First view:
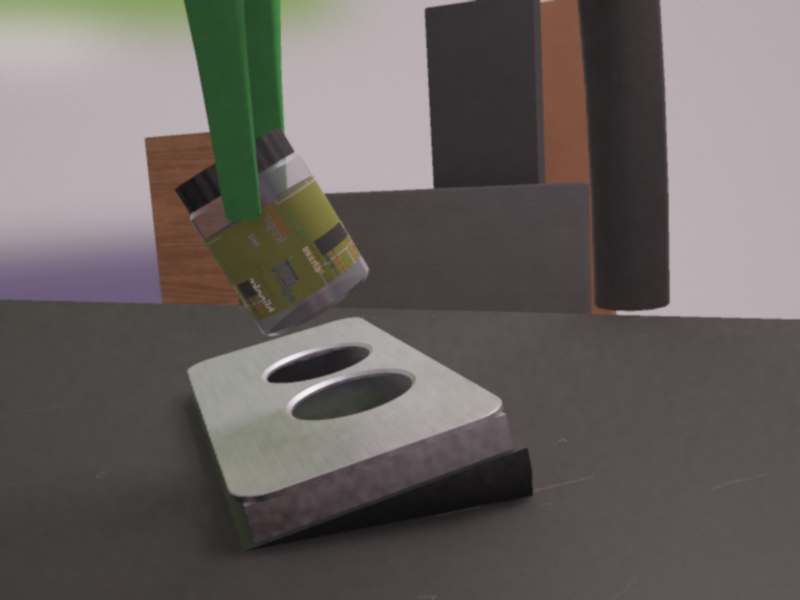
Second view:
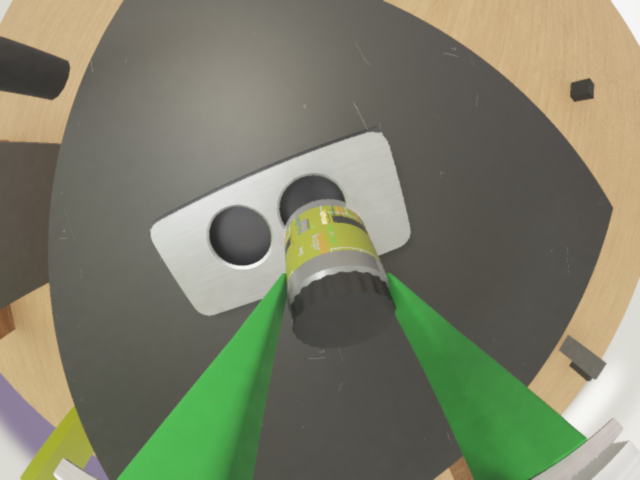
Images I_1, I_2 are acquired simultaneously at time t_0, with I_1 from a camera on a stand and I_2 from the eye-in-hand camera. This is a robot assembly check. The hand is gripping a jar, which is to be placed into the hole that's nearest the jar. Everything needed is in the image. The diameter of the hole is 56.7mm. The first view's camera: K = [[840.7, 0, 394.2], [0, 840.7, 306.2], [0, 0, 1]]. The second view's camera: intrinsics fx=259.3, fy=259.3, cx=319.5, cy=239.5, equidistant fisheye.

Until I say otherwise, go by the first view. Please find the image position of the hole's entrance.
(350, 392)
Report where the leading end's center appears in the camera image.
(317, 304)
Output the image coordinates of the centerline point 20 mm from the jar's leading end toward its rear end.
(294, 265)
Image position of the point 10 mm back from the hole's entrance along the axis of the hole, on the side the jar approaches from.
(345, 372)
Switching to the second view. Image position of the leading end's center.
(324, 232)
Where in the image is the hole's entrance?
(313, 209)
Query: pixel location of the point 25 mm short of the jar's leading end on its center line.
(329, 257)
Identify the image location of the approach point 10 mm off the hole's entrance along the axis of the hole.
(314, 212)
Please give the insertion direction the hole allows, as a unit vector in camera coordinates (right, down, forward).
[-0.11, -0.39, 0.92]
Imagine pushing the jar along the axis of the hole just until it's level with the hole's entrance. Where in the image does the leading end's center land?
(317, 213)
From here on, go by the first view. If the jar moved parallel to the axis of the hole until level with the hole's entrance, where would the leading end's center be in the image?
(342, 397)
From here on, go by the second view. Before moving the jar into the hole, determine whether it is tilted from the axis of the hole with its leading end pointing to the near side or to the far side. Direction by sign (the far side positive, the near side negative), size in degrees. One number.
-17
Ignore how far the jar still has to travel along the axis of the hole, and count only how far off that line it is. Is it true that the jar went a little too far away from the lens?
Yes
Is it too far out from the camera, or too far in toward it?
Too far out from the camera, 5 mm.
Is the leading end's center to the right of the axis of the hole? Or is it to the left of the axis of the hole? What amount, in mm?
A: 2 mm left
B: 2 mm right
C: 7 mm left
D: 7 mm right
B
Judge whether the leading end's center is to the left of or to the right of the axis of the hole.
Right
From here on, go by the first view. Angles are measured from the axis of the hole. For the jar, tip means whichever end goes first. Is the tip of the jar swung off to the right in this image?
Yes.
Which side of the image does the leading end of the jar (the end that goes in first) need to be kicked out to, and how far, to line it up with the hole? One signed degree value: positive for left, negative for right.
17°
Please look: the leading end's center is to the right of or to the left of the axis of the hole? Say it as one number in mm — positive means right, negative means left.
-4
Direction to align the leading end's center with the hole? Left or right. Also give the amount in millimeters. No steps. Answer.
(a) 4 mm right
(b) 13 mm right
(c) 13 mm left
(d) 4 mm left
a
